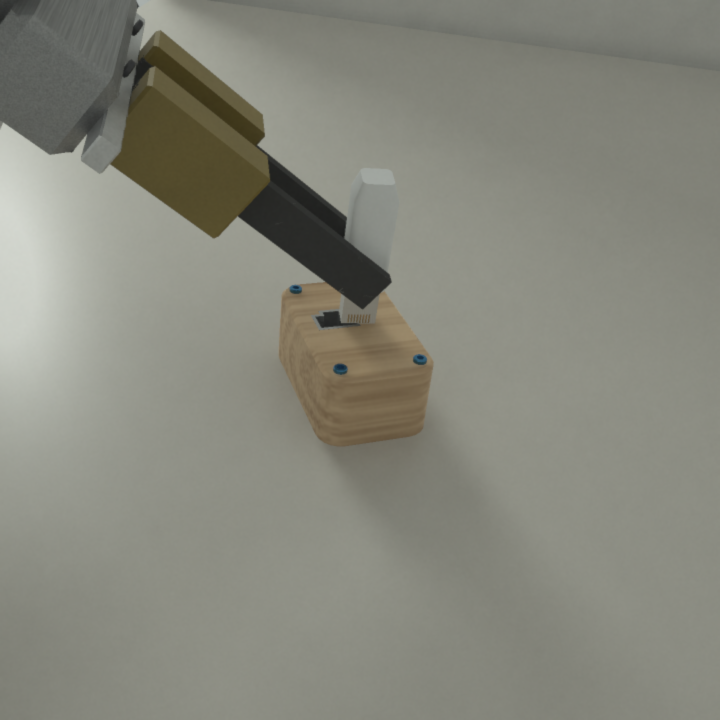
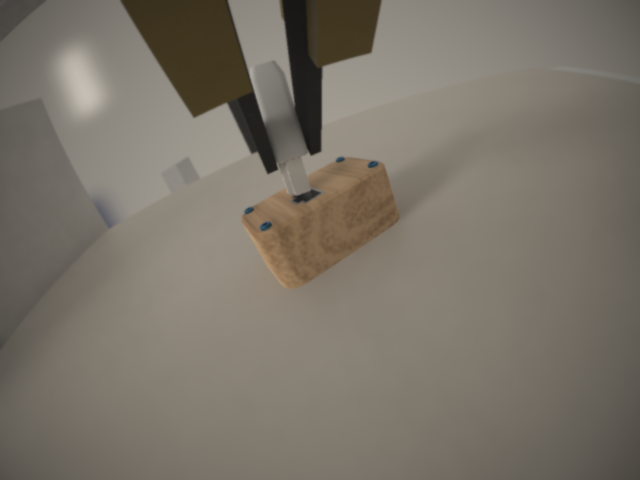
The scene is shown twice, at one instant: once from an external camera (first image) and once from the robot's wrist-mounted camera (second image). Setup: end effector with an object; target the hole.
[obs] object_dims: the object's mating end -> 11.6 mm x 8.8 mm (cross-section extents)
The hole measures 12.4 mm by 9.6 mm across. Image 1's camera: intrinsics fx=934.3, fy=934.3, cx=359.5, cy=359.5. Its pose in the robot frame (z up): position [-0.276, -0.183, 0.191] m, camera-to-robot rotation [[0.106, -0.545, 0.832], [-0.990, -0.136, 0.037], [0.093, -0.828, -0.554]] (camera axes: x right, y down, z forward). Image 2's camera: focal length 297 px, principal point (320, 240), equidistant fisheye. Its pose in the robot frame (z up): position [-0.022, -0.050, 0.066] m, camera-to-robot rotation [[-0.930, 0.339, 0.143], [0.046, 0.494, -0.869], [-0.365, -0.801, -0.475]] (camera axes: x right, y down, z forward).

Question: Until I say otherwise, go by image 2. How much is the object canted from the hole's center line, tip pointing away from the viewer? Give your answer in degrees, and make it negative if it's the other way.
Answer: -1
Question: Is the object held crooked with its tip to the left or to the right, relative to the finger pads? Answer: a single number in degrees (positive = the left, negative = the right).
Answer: 4
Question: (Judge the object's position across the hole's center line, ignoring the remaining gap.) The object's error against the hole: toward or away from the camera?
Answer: Away
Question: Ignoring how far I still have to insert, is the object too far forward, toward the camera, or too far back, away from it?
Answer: It's too far back.
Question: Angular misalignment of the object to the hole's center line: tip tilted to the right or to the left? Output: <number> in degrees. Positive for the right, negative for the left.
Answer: -7
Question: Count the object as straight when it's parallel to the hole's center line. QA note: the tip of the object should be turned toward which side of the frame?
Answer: Right
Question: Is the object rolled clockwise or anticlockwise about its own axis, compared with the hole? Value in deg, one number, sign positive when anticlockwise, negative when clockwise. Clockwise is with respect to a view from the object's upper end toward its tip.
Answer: -12
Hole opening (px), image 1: (335, 320)
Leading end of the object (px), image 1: (356, 317)
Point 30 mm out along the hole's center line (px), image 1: (343, 240)
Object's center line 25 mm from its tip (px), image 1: (365, 256)
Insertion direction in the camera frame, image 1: [-0.09, 0.83, 0.55]
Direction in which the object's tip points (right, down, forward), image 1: [-0.12, 0.76, 0.64]
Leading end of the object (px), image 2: (300, 190)
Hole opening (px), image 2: (307, 194)
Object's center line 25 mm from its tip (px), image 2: (283, 134)
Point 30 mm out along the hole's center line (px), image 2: (277, 126)
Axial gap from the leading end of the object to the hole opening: 0.6 mm
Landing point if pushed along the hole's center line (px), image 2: (301, 191)
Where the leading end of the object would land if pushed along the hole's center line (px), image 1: (356, 319)
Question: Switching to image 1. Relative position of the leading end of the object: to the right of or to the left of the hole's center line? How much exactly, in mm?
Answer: Right, 7.1 mm
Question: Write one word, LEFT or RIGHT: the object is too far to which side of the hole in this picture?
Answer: RIGHT
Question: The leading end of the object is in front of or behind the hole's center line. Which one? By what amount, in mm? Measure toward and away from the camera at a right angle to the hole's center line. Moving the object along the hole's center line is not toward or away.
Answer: Behind, 2.3 mm
